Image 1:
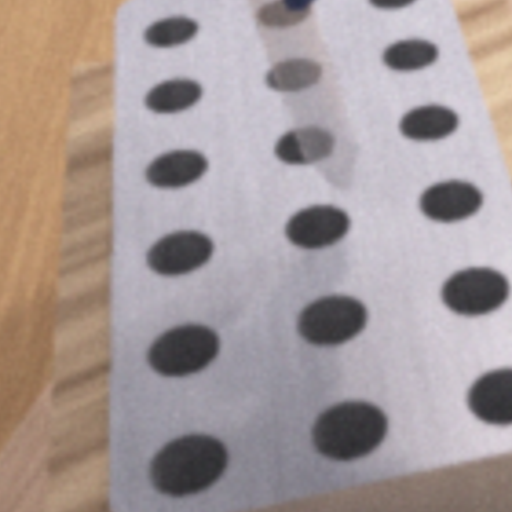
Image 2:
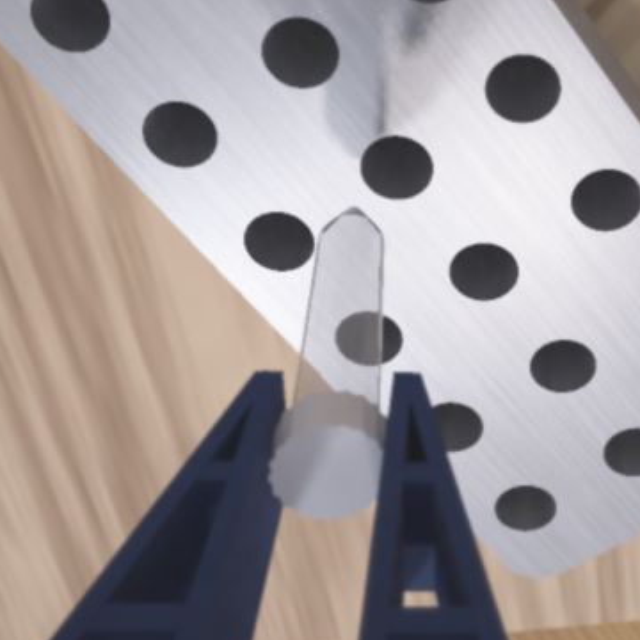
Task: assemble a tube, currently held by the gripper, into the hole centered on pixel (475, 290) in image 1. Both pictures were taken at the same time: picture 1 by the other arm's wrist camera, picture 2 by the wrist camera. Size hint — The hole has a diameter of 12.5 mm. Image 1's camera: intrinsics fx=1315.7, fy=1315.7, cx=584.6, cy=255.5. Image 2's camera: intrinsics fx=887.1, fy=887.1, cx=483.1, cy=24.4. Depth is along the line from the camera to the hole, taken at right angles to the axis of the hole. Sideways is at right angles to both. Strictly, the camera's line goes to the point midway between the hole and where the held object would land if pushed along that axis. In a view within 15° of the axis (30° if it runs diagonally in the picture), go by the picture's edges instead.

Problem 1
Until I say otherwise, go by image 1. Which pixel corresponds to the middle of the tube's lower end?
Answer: [344, 186]
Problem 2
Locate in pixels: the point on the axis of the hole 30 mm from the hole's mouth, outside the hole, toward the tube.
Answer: [458, 159]
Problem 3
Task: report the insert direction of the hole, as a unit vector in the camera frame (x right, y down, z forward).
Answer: [0.04, 0.73, 0.68]
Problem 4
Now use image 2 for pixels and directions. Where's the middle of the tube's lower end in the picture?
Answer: [353, 213]
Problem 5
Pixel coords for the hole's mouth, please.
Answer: [180, 134]
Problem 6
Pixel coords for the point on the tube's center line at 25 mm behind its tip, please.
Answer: [344, 310]
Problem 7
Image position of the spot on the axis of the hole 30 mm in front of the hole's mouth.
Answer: [108, 241]
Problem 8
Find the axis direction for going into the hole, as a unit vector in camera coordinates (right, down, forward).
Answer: [0.00, -0.36, 0.93]
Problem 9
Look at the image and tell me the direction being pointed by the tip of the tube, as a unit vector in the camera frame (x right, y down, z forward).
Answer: [-0.09, -0.32, 0.94]
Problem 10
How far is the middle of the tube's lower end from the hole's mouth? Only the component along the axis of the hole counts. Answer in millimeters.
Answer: 9.4 mm
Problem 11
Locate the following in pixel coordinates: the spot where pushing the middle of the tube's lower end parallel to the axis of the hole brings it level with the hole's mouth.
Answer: [361, 181]
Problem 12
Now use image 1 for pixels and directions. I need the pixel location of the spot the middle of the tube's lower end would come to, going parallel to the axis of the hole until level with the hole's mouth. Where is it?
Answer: [352, 224]
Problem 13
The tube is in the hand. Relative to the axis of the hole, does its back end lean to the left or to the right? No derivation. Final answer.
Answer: Left
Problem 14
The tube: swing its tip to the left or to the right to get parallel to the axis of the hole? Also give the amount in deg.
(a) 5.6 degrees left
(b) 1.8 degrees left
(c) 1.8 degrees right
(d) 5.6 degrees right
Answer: a
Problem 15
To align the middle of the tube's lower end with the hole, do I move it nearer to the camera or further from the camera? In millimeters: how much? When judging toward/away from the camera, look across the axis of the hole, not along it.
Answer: 23.5 mm nearer
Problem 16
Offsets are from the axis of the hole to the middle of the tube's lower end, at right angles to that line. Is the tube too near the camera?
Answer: No
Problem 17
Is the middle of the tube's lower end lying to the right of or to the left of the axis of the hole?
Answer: Left
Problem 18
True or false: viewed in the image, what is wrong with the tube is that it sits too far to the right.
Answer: False
